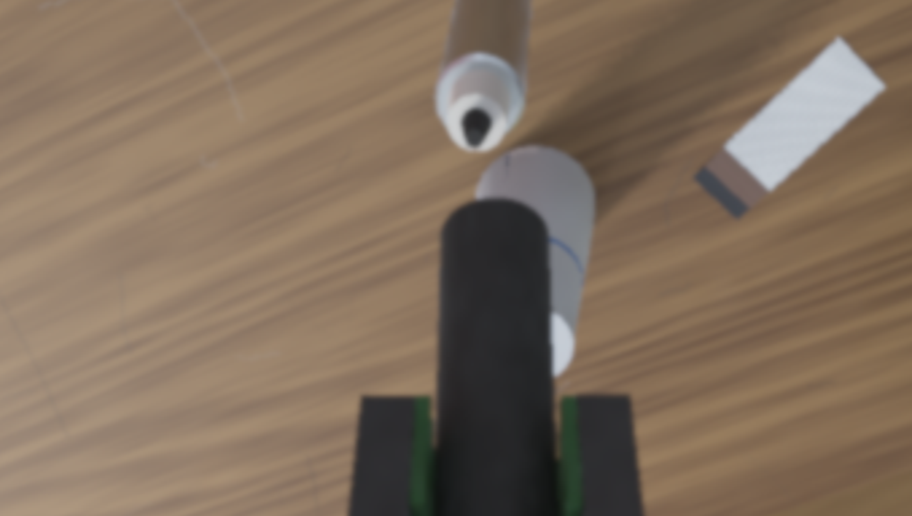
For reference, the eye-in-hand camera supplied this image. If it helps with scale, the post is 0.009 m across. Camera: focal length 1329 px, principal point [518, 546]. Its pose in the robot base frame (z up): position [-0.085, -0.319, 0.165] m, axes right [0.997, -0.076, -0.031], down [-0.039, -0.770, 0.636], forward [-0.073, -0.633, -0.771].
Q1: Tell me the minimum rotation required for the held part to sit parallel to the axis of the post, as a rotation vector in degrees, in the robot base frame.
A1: [-18, -1, 0]

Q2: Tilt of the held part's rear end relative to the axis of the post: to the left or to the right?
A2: Right

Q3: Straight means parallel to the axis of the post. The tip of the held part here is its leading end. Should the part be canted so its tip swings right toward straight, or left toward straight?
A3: Right

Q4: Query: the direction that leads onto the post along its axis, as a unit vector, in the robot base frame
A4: [0.00, 0.00, -1.00]

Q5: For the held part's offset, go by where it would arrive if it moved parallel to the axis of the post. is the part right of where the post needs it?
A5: yes

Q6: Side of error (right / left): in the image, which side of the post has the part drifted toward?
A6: Right

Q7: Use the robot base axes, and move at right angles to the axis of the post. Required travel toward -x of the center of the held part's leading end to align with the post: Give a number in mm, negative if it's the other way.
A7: 4.1

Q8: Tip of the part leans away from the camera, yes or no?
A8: No

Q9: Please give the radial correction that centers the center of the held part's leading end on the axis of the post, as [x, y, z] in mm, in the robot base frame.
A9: [-4.1, 0.3, 0.0]

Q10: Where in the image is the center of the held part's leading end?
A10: [494, 236]

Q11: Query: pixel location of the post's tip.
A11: [474, 139]

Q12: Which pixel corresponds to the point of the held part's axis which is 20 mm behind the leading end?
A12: [495, 365]

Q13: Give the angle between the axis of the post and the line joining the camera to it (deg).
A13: 23 degrees

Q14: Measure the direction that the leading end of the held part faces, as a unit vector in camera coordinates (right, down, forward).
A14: [-0.01, -0.84, 0.54]

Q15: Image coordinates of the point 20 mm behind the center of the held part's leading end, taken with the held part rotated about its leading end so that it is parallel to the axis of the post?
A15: [486, 321]

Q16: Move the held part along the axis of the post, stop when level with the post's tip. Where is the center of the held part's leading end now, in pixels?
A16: [504, 139]
